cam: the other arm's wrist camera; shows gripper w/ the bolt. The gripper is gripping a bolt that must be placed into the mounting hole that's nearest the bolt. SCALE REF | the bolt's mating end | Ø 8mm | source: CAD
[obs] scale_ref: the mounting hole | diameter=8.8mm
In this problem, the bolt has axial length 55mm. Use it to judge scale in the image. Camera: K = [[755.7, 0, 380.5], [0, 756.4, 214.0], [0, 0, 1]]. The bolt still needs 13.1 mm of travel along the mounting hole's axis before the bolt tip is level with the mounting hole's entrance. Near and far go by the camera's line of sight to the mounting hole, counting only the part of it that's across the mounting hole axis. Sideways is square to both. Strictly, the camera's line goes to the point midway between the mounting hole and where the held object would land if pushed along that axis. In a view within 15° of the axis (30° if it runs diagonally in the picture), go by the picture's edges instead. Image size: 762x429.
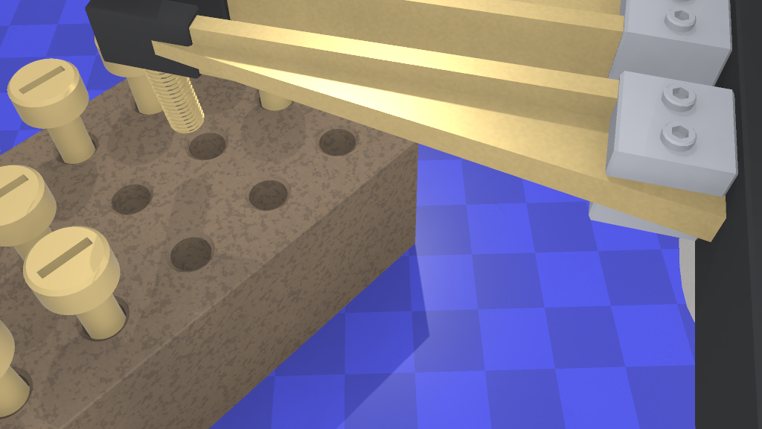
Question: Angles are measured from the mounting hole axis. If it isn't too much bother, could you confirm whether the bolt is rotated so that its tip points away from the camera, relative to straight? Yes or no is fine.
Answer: Yes

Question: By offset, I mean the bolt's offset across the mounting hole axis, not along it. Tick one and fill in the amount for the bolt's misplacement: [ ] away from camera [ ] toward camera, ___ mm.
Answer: Toward camera, 4.3 mm

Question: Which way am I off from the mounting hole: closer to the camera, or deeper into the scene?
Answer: Closer to the camera.

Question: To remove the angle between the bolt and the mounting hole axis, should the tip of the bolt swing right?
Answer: No

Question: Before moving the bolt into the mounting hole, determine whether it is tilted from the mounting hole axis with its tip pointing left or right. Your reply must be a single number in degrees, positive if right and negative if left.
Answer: +4
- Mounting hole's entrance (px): (206, 143)
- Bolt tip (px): (187, 119)
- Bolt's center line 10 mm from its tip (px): (174, 91)
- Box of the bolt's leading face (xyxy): [170, 105, 204, 134]
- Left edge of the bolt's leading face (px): (170, 125)
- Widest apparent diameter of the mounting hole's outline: 37 px
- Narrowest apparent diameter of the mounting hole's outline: 26 px
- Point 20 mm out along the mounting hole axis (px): (188, 80)
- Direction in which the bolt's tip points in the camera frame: [0.04, 0.49, 0.87]
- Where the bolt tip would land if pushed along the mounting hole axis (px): (199, 159)
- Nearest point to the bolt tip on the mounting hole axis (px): (194, 103)
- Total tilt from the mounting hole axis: 8°
